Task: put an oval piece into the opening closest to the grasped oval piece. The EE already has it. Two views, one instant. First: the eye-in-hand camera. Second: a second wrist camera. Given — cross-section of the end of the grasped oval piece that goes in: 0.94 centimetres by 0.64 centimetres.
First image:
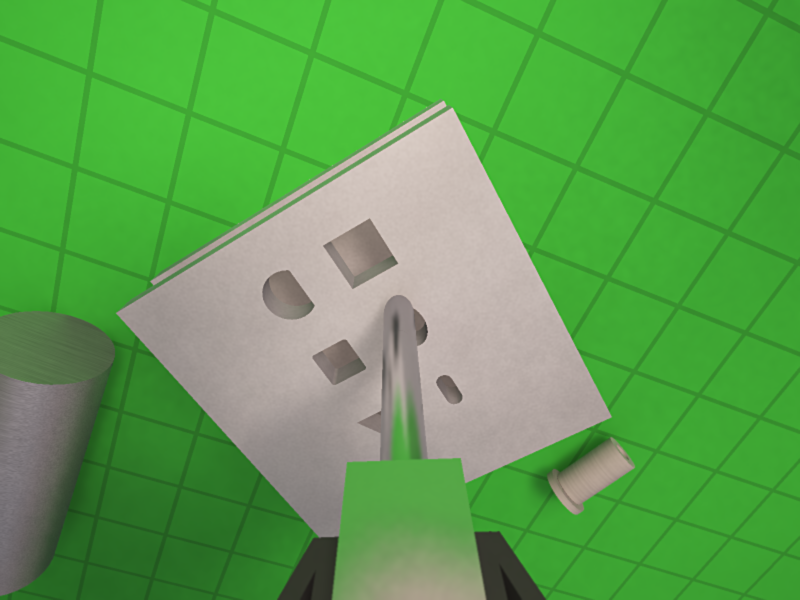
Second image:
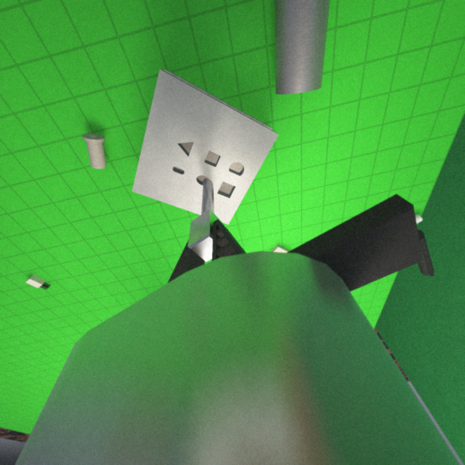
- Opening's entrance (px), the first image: (407, 326)
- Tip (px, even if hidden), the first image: (398, 314)
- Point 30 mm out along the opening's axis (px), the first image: (413, 411)
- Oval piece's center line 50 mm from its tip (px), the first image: (405, 491)
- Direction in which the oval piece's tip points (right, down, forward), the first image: [-0.02, -0.41, 0.91]
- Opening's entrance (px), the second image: (203, 180)
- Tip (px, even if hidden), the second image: (208, 183)
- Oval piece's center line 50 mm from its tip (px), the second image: (207, 221)
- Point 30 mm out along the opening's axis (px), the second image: (202, 200)
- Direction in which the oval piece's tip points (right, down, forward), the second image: [-0.09, -0.61, 0.79]
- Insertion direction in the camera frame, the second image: [-0.09, -0.61, 0.79]
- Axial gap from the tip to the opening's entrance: 1.1 mm
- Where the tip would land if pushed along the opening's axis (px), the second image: (208, 182)
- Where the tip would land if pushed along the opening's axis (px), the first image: (398, 311)
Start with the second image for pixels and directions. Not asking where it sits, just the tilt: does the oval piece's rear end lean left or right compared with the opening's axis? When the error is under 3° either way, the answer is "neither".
neither
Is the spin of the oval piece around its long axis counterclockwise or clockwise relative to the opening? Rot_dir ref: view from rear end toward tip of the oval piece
Clockwise
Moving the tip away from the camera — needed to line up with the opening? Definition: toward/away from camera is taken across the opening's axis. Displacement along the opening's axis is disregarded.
No
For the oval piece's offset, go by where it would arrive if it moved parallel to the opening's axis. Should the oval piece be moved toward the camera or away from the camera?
toward the camera
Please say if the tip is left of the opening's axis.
No
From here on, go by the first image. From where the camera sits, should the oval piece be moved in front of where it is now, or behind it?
behind
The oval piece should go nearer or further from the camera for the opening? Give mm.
Further, 3.5 mm.
